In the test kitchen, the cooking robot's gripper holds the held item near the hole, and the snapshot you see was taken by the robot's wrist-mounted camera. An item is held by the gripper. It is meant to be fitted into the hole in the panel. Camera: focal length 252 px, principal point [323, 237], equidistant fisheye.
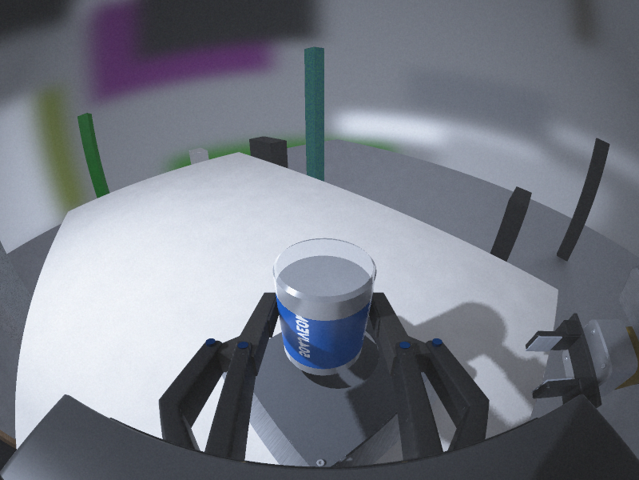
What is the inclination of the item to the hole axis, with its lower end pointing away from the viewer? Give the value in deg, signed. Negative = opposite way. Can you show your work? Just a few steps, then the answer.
If it were straight, the item would be seen about 33° from end-on
It's seen about 36° from end-on
Its top leans 36 - 33 = 3° away from the viewer, so its lower end points toward the viewer
Answer: -3

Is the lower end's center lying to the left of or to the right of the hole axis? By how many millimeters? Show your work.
Lower end at [323, 343], hole at [337, 351]
Gap along the axis ≈ 10.5 mm
Pushed straight in, it lands at [323, 351]
Its miss has a component of 14.5 px to the left
Scale that way ≈ 1.37 px/mm
Offset = 14.5 / 1.37 = 10.6 mm
Answer: Left, 10.6 mm
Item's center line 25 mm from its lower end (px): [323, 320]
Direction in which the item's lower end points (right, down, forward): [-0.01, 0.86, 0.51]
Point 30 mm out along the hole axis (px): [339, 327]
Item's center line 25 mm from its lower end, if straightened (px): [323, 321]
